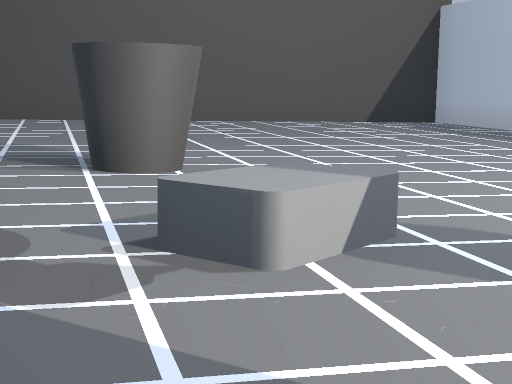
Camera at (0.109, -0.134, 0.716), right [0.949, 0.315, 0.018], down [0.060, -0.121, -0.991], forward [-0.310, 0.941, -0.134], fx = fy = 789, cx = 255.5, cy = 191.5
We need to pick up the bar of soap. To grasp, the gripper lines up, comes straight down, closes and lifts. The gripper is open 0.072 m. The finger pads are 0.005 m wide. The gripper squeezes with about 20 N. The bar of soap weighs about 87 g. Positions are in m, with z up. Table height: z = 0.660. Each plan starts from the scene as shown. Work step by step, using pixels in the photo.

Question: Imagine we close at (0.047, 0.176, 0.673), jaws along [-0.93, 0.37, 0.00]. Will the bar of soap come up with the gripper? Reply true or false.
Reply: Open fingertips: (280, 187) and (431, 205)
Their height above the table: 0.013 m
Way in: clear.
The fingers overlap it by 0.011 m from their tips.
They meet a corner or a slope.
That's too steep for friction to hold.
Answer: false

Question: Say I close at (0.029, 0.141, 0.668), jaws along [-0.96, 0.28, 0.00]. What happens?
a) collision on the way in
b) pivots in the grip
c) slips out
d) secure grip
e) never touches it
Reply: Open fingertips: (207, 206) and (372, 228)
Their height above the table: 0.008 m
Way in: clear.
The fingers overlap it by 0.016 m from their tips.
Width at the pads: 0.053 m
Once gripped, the pads press on it head-on.
Weight: about 87 g
Center of mass: (284, 208), 0.003 m horizontally from the middle of where it's gripped
The pads can hold that.
Answer: d

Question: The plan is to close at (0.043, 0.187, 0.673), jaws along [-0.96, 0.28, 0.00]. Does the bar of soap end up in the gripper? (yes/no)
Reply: Open fingertips: (276, 184) and (430, 200)
Their height above the table: 0.013 m
Way in: clear.
Between the pads: nothing. They close 0.006 m to the side of it.
Answer: no

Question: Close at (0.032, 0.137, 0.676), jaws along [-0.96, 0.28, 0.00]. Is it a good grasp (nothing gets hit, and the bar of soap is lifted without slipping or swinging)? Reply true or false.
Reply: Open fingertips: (208, 189) and (378, 208)
Their height above the table: 0.016 m
Way in: clear.
The fingers overlap it by 0.008 m from their tips.
Width at the pads: 0.053 m
Once gripped, the pads press on it head-on.
Weight: about 87 g
Center of mass: (284, 208), 0.001 m horizontally from the middle of where it's gripped
The pads can hold that.
Answer: true

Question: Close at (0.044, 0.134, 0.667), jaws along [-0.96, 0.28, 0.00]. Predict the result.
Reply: Open fingertips: (235, 216) and (412, 240)
Their height above the table: 0.007 m
Way in: a finger hits the bar of soap at (236, 169).
Answer: A finger hits the bar of soap on the way in.

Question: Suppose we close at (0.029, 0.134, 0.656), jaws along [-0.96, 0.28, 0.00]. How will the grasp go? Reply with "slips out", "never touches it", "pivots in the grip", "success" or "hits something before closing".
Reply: Open fingertips: (200, 240) and (367, 267)
Their height above the table: -0.004 m
Way in: a finger hits the table at (195, 232).
Answer: hits something before closing
